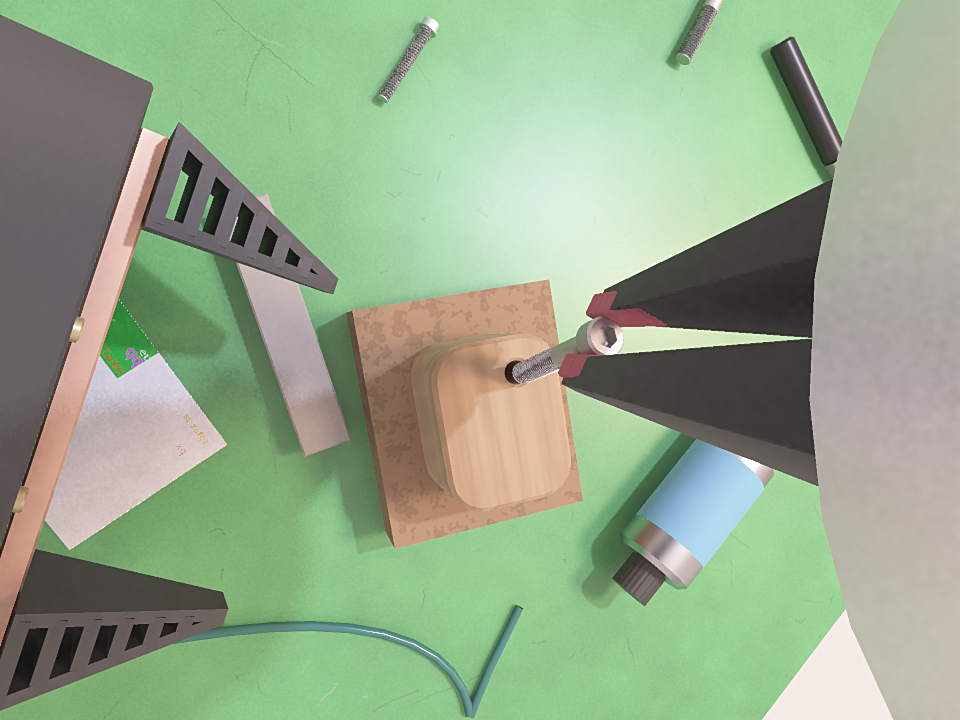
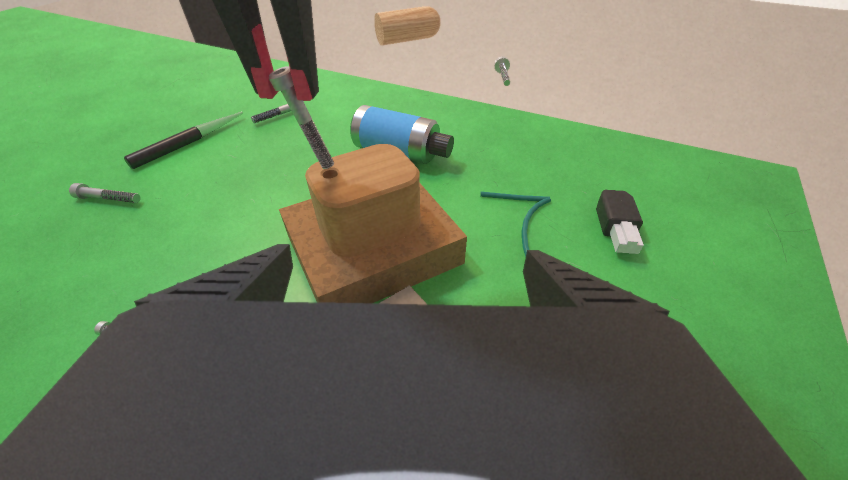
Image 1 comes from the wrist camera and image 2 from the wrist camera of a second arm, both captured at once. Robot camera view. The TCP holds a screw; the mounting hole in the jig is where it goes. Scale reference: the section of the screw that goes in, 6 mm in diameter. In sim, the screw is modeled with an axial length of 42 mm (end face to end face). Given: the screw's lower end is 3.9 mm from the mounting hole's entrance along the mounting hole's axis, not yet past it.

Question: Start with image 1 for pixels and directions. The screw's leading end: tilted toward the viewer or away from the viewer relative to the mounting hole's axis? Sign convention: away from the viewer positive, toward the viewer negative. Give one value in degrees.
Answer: -4
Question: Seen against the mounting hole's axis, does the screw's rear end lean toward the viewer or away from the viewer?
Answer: Away
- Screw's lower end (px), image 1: (521,373)
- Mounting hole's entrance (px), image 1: (517,372)
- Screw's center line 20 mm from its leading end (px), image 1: (557,357)
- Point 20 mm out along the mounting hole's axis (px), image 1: (543,376)
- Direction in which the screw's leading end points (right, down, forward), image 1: [-0.37, 0.20, 0.91]
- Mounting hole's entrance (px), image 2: (329,172)
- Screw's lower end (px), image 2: (328,165)
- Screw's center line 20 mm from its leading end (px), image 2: (307,124)
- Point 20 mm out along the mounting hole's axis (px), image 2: (321,132)
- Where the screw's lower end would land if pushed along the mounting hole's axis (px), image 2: (329,172)
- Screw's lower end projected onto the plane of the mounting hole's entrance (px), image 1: (517,372)
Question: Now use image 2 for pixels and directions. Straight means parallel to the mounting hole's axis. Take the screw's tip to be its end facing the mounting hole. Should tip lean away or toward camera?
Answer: away
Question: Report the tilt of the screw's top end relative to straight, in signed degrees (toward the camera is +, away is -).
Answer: -6°
